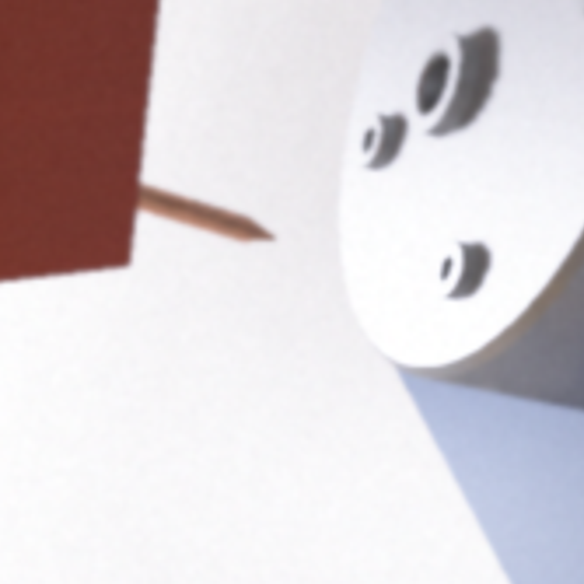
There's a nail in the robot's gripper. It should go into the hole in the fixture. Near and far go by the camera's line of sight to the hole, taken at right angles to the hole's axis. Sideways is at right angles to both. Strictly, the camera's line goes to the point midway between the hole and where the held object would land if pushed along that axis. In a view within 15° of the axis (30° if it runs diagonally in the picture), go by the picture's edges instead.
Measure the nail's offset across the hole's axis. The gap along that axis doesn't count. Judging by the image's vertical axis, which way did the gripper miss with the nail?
Down
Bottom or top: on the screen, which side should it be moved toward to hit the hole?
top
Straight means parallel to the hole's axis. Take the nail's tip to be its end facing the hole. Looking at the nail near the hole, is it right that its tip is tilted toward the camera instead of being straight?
No
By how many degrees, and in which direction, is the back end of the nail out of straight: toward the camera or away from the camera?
8°, toward the camera
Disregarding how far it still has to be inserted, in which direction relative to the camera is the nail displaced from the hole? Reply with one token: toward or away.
toward
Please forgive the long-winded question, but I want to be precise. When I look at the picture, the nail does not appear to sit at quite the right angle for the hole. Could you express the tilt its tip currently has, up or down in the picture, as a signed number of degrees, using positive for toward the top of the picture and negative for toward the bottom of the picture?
-4°
